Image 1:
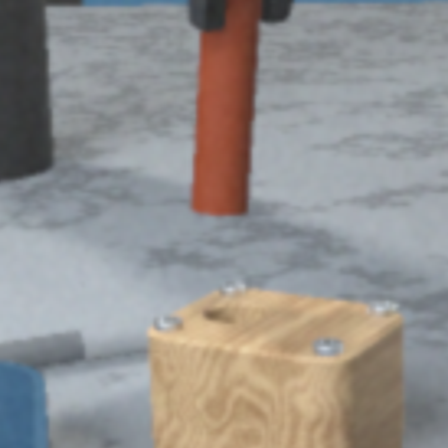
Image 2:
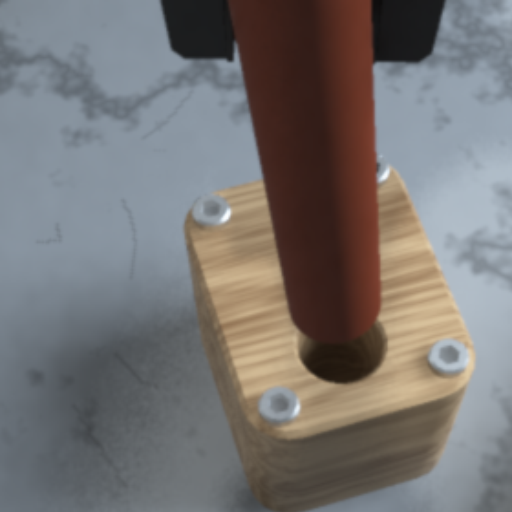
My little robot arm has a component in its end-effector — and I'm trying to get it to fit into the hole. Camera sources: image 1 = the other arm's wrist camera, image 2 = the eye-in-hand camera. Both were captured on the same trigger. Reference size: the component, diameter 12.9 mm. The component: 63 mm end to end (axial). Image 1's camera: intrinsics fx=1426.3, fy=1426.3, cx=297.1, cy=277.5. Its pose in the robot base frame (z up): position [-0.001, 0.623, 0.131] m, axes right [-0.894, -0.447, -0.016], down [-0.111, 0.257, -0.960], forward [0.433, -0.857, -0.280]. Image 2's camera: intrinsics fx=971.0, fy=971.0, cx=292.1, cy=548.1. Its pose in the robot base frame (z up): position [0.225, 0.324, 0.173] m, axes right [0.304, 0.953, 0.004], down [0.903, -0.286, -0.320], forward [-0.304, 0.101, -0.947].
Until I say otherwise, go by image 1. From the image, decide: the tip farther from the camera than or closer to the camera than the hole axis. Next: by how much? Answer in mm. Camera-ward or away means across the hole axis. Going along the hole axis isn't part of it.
Farther, 6.2 mm
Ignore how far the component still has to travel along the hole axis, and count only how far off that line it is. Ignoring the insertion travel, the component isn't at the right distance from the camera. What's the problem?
It's too far from the camera.
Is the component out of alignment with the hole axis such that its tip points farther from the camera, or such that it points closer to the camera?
Closer
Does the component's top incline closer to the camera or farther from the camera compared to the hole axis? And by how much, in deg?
Farther, 4°
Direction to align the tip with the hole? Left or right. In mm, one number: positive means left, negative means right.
-3.0
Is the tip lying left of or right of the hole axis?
Left
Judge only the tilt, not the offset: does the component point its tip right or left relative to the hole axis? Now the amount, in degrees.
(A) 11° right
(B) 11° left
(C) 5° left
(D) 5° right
C
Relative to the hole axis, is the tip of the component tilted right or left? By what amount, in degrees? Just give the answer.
Left, 5°
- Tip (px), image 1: (219, 210)
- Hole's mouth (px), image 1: (236, 312)
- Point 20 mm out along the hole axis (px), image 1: (233, 226)
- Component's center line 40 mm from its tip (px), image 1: (230, 30)
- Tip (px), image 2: (334, 302)
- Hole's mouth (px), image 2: (340, 343)
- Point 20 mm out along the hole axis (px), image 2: (347, 270)
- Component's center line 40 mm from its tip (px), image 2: (308, 76)
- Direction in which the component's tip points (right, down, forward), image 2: [0.11, 0.33, 0.94]
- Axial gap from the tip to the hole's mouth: 22.0 mm
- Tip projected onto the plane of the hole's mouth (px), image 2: (328, 379)
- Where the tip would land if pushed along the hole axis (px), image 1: (222, 304)
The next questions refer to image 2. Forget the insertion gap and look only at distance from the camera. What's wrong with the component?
Too close to the camera.
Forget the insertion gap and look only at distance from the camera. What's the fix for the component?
Move it away from the camera.
